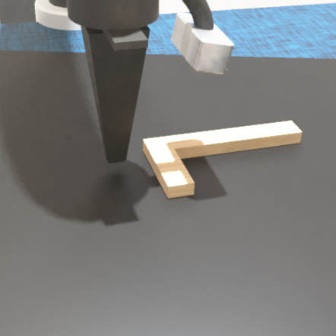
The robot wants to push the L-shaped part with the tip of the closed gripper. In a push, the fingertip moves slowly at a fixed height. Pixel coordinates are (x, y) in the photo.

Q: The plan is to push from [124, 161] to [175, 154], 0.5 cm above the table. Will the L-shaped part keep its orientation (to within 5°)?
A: Yes
